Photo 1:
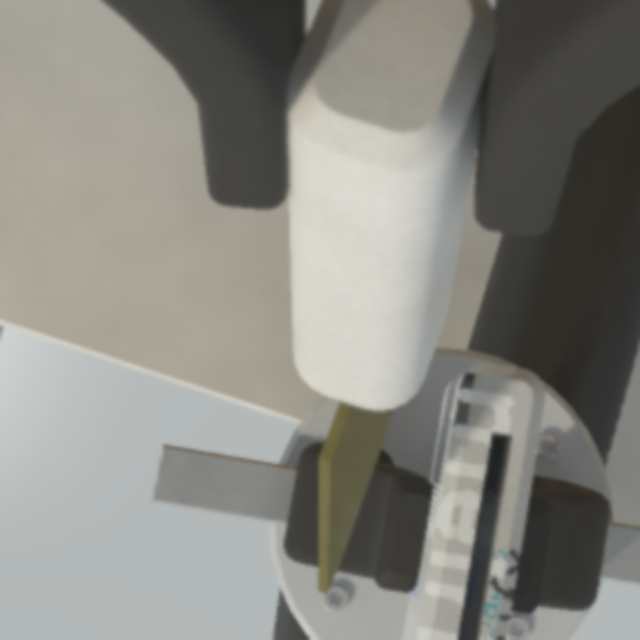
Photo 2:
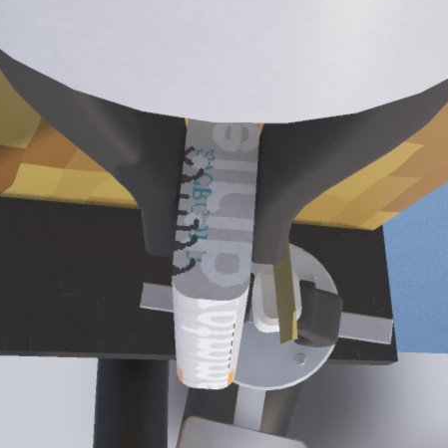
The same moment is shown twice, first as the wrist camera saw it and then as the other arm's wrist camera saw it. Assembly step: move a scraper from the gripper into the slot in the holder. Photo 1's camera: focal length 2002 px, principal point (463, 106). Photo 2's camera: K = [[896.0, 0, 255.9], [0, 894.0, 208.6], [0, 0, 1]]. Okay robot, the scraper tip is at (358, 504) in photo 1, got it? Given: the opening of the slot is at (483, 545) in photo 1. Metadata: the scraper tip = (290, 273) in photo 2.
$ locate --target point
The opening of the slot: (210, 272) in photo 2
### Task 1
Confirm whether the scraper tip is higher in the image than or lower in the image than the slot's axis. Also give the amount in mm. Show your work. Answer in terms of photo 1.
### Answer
Tip at (358, 504), slot at (483, 545)
Gap along the axis ≈ 3.3 mm
Pushed straight in, it lands at (358, 503)
Its miss has a component of 41.8 px toward the top of the picture
Scale that way ≈ 7.77 px/mm
Offset = 41.8 / 7.77 = 5.4 mm
=> 5.4 mm higher

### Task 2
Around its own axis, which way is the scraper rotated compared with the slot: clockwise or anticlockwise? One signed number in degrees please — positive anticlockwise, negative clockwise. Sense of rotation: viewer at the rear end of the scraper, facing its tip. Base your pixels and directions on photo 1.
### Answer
-9

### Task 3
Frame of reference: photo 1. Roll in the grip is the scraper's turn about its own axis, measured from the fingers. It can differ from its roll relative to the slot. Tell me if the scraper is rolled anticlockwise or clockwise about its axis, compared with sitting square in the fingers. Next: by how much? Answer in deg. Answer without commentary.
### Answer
14° clockwise

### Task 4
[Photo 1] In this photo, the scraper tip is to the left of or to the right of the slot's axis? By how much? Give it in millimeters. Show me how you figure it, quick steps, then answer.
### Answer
Tip at (358, 504), slot at (483, 545)
Gap along the axis ≈ 3.3 mm
Pushed straight in, it lands at (358, 503)
Its miss has a component of 125.4 px to the left
Scale that way ≈ 7.63 px/mm
Offset = 125.4 / 7.63 = 16.4 mm
=> 16.4 mm left

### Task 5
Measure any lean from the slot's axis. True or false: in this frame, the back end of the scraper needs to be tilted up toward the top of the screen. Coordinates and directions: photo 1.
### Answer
False

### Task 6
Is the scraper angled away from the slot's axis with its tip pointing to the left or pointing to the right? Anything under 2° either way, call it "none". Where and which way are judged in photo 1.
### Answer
none

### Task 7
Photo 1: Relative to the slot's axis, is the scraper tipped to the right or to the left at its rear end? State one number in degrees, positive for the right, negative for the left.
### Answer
1
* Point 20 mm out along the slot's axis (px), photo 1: (493, 553)
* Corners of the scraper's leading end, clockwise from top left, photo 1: (377, 445), (381, 447), (339, 565), (335, 563)
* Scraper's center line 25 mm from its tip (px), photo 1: (362, 450)
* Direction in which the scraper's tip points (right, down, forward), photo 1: [-0.07, 0.44, 0.90]
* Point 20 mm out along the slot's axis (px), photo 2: (208, 304)
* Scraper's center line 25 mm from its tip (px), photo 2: (285, 283)
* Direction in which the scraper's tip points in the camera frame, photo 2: [0.02, -0.17, -0.99]
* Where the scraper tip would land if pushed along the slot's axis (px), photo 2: (292, 267)
